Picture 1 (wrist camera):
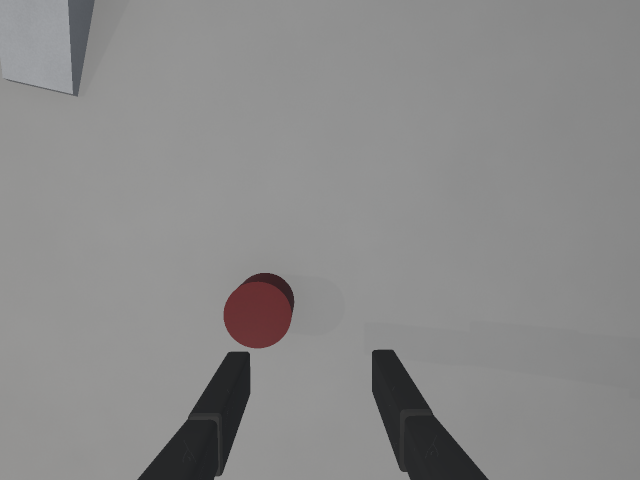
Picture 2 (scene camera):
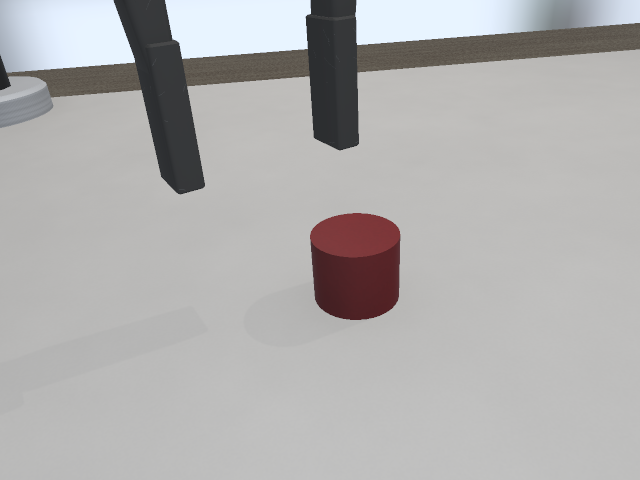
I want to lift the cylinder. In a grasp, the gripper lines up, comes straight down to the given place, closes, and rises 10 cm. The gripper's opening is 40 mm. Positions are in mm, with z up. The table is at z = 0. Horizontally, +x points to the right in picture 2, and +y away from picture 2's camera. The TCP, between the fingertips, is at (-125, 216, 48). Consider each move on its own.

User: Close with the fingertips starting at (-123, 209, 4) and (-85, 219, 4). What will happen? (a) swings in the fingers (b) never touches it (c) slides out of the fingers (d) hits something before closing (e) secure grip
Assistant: e

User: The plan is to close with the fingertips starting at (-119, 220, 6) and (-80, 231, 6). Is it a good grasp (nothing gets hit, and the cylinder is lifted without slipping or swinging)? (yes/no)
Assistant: yes

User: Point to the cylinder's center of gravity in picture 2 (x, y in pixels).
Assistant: (355, 264)

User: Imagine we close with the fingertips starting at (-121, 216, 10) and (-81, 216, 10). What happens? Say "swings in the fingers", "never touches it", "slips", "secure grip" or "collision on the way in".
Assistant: secure grip

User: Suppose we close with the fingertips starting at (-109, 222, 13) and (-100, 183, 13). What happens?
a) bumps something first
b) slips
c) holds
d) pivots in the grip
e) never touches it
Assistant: a

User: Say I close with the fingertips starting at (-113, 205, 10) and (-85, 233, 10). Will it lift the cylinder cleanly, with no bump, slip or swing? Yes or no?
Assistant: Yes

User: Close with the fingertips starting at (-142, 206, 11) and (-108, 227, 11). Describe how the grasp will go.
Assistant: A finger hits the cylinder on the way in.

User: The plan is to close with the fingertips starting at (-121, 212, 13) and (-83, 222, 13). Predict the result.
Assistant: It's held firmly, and lifts cleanly.

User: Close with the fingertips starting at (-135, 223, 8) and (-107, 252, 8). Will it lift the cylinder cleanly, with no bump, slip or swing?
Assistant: No

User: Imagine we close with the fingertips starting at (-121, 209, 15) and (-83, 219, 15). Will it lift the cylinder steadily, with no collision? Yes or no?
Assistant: Yes
